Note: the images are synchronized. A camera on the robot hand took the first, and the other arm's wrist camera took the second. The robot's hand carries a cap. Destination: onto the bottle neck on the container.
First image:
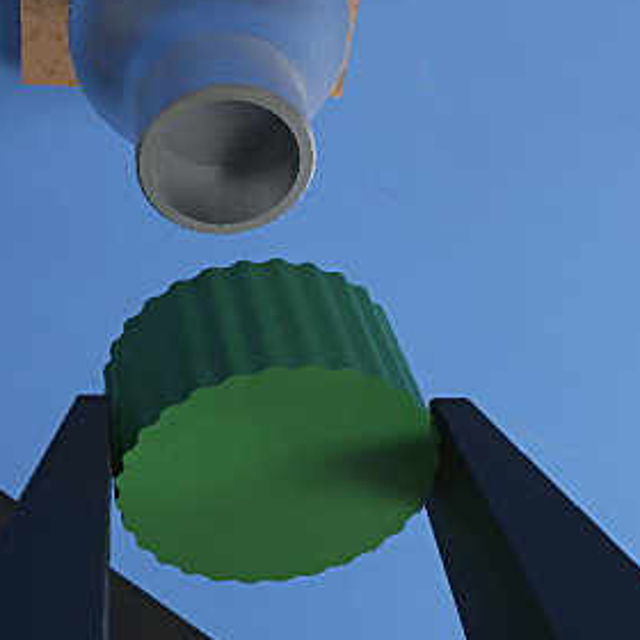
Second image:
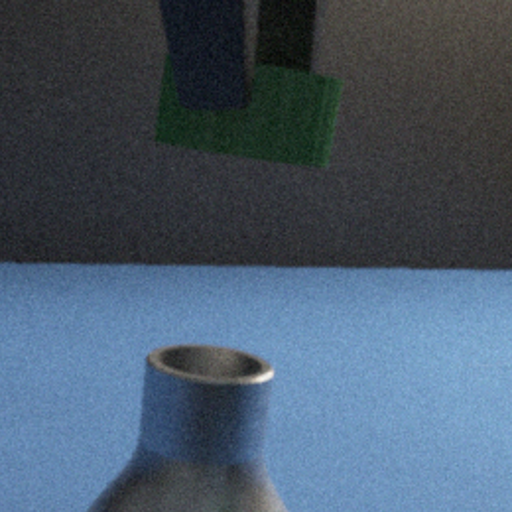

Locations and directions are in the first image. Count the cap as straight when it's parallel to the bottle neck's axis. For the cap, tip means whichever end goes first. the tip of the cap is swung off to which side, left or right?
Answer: left
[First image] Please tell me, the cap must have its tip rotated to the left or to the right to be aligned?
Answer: To the right.
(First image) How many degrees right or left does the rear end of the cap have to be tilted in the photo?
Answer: 5.3° left.
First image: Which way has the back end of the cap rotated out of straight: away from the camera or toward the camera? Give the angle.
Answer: Away from the camera, 2.0°
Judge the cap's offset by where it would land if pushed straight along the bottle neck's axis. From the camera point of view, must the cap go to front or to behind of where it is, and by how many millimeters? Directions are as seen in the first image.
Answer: To front, 1.7 mm
